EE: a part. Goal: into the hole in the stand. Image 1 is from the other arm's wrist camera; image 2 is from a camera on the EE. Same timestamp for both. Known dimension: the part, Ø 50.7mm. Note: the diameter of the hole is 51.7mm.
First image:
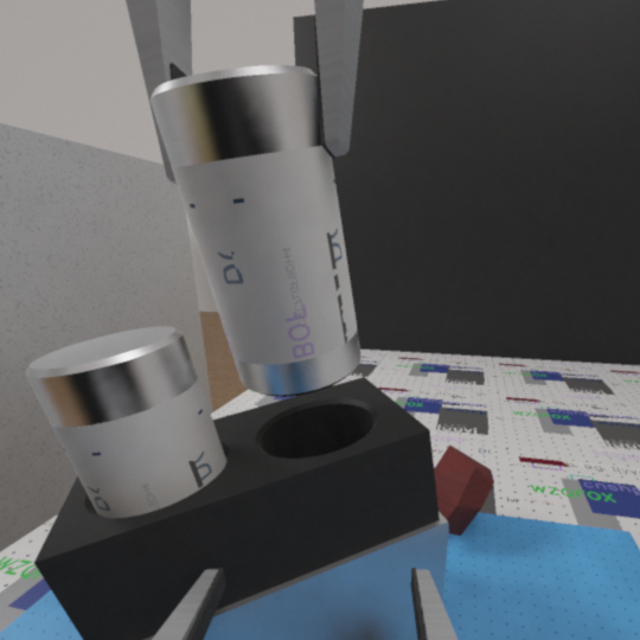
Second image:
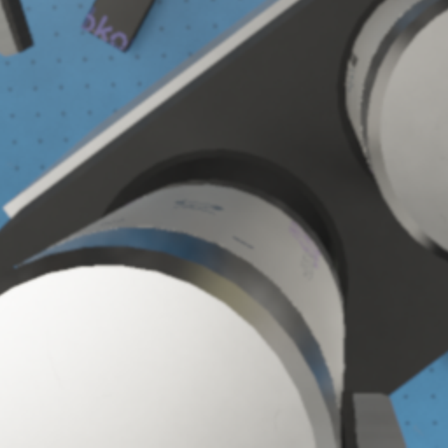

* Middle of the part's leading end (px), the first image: (302, 367)
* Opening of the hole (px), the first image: (316, 424)
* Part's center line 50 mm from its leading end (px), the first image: (273, 244)
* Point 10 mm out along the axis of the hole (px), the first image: (312, 404)
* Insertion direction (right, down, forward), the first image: [0.15, 0.90, 0.41]
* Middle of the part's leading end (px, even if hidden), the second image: (209, 316)
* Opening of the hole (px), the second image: (216, 281)
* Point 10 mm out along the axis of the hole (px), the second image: (213, 295)
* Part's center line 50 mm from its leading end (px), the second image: (169, 381)
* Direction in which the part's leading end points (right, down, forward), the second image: [0.06, 0.13, 0.99]
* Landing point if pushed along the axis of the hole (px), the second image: (216, 275)
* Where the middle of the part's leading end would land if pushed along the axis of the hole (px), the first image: (315, 426)
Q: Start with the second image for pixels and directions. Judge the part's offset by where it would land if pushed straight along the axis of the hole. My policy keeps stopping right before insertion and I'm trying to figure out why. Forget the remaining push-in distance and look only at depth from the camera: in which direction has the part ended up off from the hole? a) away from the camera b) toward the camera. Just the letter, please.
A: b
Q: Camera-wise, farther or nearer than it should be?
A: Nearer
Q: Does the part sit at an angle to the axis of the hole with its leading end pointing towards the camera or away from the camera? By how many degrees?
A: Away, 6°
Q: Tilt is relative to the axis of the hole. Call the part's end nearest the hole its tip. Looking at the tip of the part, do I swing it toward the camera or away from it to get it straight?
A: Toward
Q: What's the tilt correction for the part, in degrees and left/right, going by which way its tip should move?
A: 5° left
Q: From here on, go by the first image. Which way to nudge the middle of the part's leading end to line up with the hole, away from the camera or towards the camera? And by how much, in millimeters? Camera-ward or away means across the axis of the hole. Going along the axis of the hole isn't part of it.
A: Away, 1.0 mm
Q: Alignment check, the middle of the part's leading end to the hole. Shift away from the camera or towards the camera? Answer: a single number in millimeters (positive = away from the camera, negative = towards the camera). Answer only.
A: 1.0
